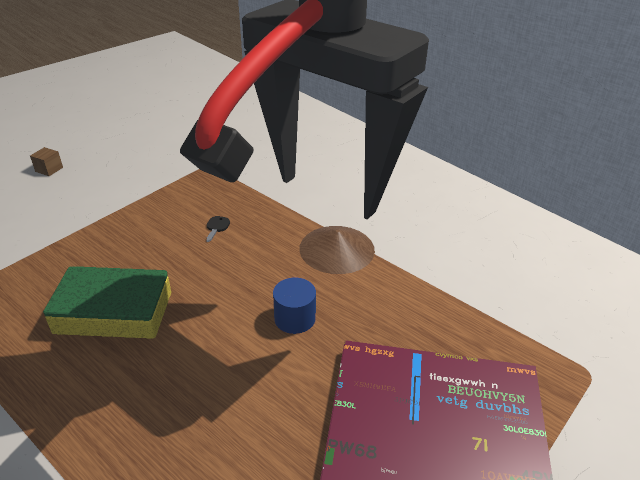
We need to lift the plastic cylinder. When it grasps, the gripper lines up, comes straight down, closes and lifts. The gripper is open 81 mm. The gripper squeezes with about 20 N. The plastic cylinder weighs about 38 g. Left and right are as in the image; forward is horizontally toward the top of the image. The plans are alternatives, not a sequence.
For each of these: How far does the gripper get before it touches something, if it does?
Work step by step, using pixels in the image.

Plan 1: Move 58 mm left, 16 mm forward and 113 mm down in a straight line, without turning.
Path of the gripper's tip: (327, 197) to (265, 283)
Height above the table: 132 mm to 19 mm
After 111 mm, a finger hits the plastic cylinder at (308, 288).
Answer: About 111 mm

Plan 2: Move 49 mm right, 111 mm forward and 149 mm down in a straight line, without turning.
Path of the gripper's tip: (327, 197) to (366, 250)
Height above the table: 132 mm to -18 mm
After 154 mm, a finger hits the cone at (327, 229).
Answer: About 154 mm
